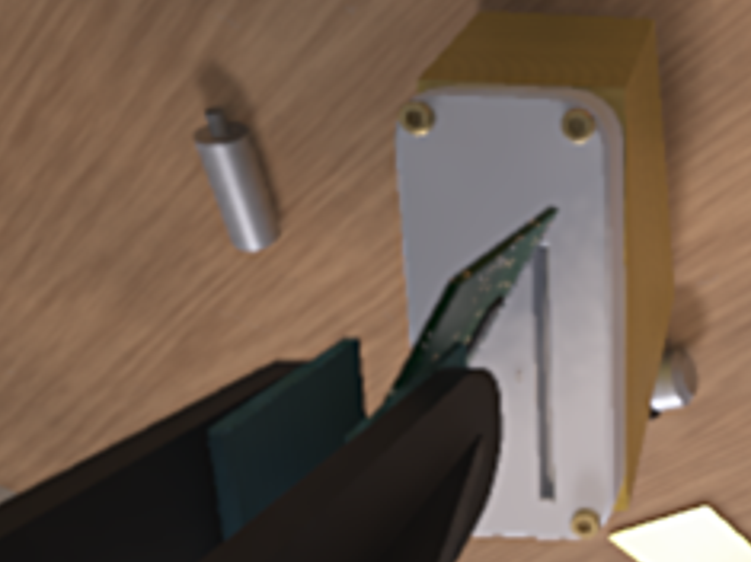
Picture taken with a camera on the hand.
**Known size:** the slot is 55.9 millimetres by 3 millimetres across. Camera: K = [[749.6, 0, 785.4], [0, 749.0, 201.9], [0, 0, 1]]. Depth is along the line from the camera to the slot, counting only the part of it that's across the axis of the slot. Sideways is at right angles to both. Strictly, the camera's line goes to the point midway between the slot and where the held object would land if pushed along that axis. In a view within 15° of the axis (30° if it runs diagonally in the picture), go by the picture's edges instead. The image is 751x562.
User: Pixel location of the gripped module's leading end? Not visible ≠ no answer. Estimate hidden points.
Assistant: x=483, y=334
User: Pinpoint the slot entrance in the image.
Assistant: x=543, y=378
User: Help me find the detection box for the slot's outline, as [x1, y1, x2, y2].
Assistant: [531, 245, 554, 500]
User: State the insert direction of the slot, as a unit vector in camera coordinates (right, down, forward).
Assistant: [0.01, -0.23, 0.97]
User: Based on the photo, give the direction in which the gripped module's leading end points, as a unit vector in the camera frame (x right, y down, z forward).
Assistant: [0.01, -0.23, 0.97]
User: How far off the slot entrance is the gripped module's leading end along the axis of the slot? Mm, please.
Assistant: 16.5 mm
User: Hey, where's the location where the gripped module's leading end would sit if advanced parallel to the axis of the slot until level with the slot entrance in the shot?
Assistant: x=517, y=301
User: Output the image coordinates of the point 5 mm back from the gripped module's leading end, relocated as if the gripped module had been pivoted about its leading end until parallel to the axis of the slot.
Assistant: x=471, y=346
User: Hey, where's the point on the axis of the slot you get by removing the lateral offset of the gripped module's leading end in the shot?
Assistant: x=513, y=419
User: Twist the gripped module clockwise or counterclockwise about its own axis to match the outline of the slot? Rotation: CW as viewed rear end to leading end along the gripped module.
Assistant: Counterclockwise
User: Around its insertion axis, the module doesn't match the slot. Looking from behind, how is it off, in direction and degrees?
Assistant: Clockwise by 29°
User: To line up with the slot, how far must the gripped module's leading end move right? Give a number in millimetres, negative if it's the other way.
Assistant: 13.7
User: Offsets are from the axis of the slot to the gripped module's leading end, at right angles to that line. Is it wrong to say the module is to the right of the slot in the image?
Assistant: Yes
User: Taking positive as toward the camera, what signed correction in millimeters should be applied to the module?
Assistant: -9.9 mm
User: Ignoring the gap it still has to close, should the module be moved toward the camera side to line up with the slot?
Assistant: No
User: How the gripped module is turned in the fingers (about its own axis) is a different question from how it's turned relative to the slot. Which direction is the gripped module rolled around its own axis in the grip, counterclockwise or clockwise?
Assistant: Clockwise
